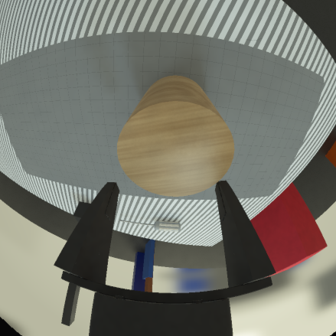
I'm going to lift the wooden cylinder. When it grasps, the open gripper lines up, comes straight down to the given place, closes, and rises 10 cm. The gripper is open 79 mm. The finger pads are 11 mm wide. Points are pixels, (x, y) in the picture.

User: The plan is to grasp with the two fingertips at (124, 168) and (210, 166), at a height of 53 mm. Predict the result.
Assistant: It slips out as the fingers close.
